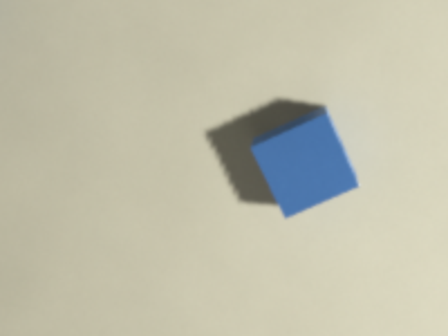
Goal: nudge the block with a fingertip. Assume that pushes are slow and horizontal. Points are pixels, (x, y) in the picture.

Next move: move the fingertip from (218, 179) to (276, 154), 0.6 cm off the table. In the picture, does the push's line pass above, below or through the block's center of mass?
Above it

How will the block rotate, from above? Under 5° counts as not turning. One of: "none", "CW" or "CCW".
CW
